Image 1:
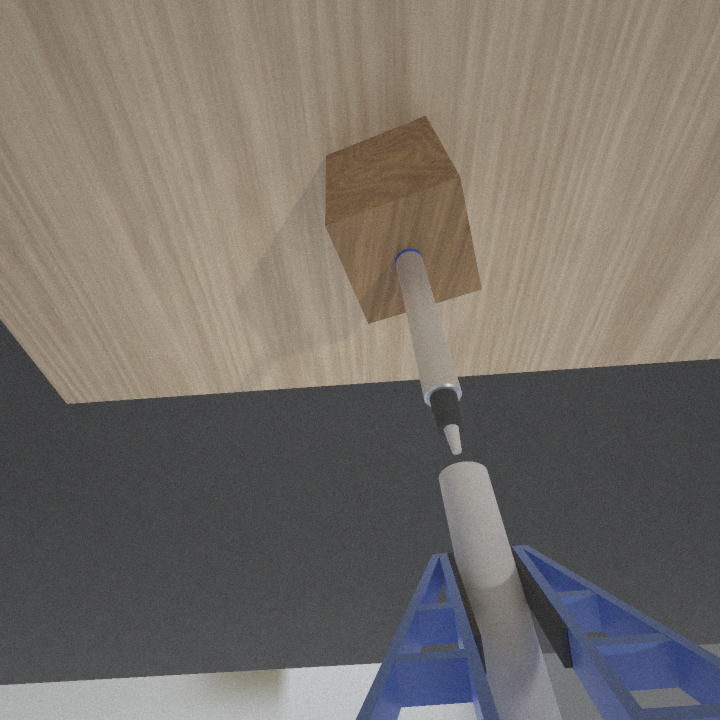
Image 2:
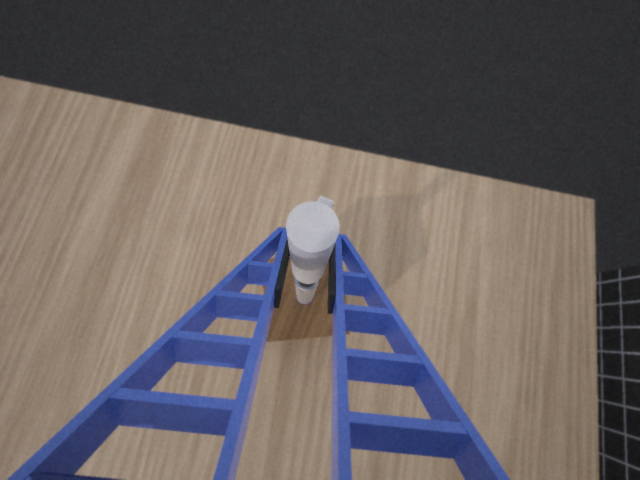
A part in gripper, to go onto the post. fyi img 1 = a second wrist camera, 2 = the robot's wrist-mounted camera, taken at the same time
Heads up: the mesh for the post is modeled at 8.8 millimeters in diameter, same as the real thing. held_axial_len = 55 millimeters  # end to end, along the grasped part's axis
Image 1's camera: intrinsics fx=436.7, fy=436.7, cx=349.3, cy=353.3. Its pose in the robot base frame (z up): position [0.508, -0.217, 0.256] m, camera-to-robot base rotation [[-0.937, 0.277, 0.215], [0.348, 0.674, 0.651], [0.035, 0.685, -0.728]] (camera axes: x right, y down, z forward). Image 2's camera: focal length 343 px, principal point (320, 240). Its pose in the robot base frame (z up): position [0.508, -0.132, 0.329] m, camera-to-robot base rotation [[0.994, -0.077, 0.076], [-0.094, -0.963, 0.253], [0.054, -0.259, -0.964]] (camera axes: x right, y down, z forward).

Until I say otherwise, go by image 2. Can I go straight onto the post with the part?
Yes. It's lined up and straight, so guide it straight on.
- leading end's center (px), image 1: (462, 474)
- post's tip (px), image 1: (456, 451)
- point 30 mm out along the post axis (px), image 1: (484, 561)
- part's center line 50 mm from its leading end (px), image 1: (522, 711)
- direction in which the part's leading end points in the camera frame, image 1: [-0.04, -0.68, 0.73]
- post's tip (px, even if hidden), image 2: (307, 270)
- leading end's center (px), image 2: (308, 267)
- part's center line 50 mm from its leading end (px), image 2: (312, 232)
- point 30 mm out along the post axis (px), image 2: (309, 255)
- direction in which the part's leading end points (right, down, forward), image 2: [-0.05, 0.26, 0.96]
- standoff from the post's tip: 7.1 mm
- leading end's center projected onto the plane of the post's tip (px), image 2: (307, 270)
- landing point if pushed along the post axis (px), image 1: (456, 451)

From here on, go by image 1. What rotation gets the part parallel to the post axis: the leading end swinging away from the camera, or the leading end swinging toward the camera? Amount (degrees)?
0 degrees
